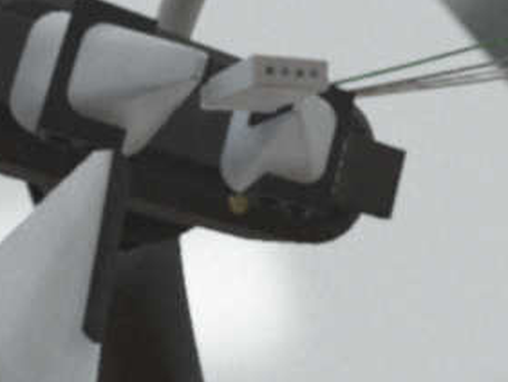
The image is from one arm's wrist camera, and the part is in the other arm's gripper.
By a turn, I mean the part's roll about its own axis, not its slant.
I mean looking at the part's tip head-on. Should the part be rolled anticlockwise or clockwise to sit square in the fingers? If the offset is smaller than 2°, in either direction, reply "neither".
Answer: clockwise
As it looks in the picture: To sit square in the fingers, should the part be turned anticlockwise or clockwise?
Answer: clockwise
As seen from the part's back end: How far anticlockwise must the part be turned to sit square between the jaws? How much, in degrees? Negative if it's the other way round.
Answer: 16.2
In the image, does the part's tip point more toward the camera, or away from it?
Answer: toward
